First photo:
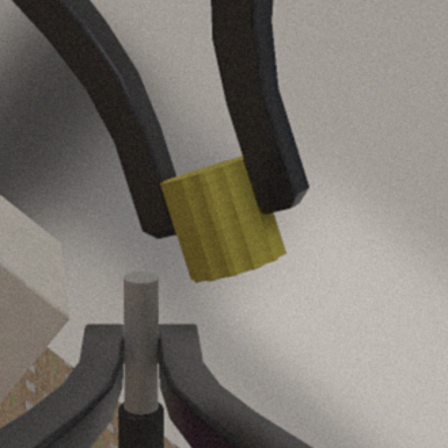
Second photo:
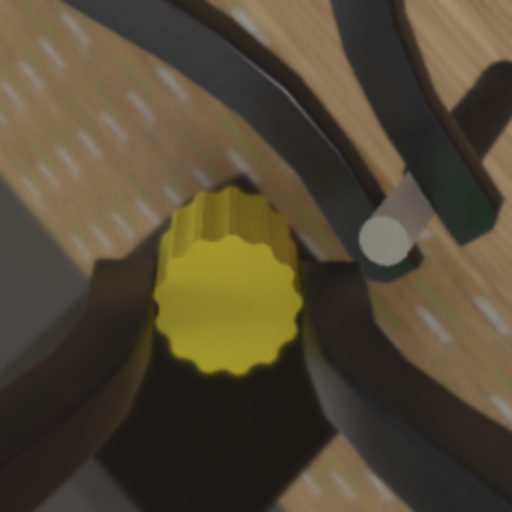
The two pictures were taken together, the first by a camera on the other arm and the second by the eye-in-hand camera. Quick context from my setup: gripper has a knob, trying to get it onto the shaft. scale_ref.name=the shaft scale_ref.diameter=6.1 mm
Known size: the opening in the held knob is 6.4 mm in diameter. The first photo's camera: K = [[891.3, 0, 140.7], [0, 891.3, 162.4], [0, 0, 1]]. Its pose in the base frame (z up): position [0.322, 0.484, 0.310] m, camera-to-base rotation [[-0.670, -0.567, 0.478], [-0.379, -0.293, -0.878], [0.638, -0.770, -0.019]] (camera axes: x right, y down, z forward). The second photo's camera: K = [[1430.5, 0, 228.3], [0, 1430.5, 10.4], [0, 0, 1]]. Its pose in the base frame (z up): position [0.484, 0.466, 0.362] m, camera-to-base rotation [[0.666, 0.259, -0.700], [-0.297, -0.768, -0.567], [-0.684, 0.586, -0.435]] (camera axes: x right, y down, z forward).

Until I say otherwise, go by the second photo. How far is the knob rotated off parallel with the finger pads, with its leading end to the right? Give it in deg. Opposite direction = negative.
0.0

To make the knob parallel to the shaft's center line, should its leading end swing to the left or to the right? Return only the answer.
right

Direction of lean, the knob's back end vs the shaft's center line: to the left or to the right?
right

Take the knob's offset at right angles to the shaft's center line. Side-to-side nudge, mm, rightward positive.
17.8 mm

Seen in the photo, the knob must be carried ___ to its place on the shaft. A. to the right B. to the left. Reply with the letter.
A
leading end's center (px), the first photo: x=238, y=265
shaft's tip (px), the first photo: x=141, y=277
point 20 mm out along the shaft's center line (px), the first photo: x=141, y=164
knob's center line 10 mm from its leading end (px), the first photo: x=220, y=207
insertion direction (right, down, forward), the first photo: [0.00, 0.98, 0.22]
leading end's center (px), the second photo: x=228, y=251
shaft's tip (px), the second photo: x=384, y=240
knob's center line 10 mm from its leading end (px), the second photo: x=227, y=282
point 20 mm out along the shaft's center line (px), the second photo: x=334, y=304
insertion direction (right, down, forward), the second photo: [0.36, -0.19, 0.91]
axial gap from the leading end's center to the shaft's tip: 5.0 mm
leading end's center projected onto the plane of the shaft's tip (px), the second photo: x=242, y=237
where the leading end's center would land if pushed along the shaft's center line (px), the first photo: x=237, y=295
